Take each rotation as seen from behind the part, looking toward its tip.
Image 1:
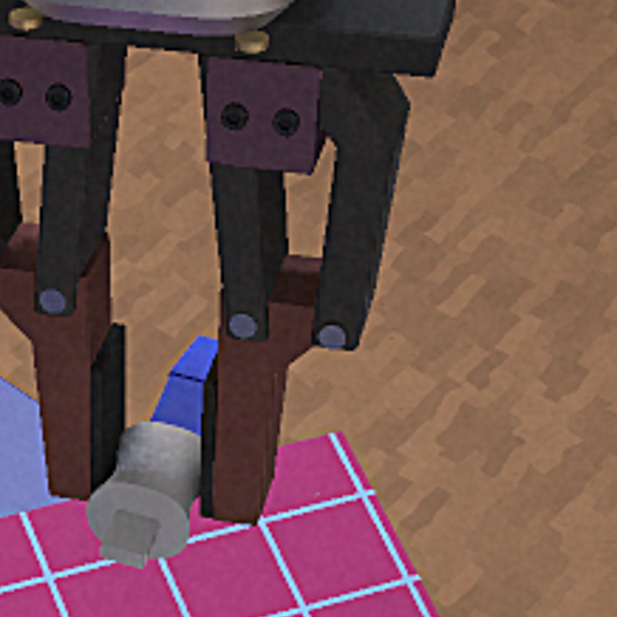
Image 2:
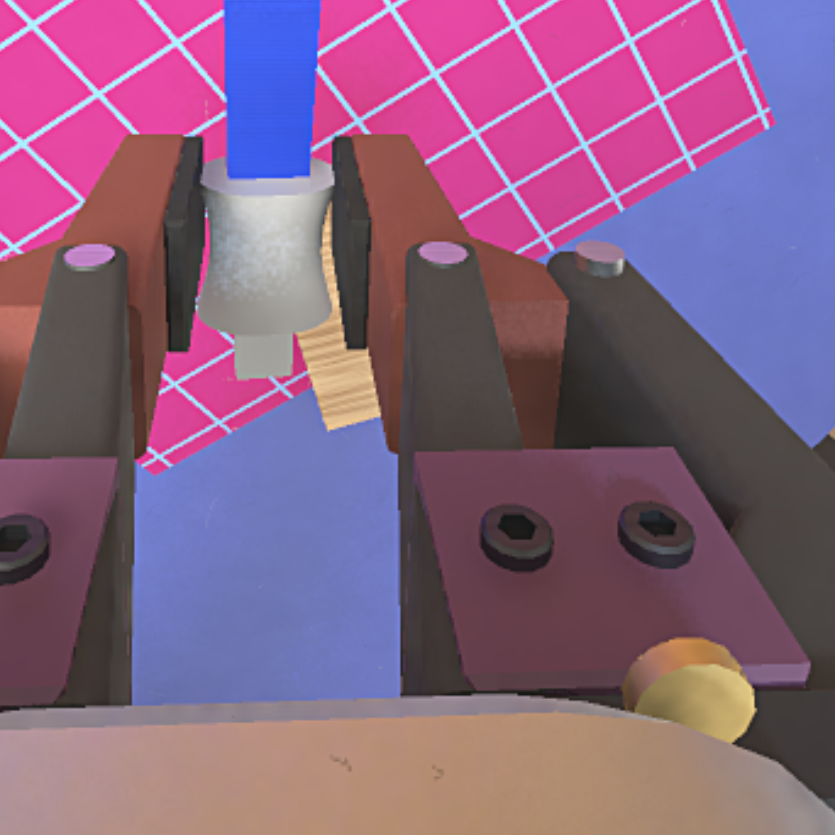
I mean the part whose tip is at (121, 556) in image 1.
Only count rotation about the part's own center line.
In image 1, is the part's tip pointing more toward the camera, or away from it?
Toward

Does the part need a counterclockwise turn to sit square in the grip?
No
